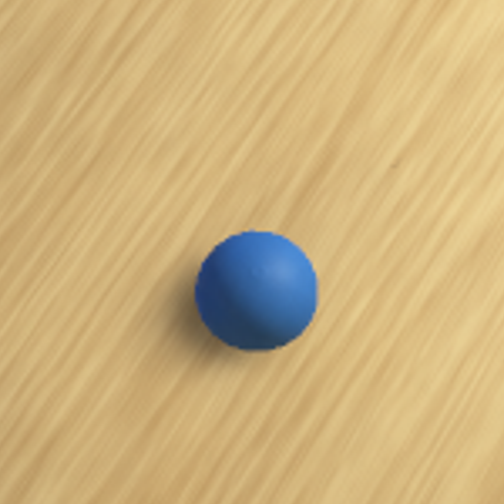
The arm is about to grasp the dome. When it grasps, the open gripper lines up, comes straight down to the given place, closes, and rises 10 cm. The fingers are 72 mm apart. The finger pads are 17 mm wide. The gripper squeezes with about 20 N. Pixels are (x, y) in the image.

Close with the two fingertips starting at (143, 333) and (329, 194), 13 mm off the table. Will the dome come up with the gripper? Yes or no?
No
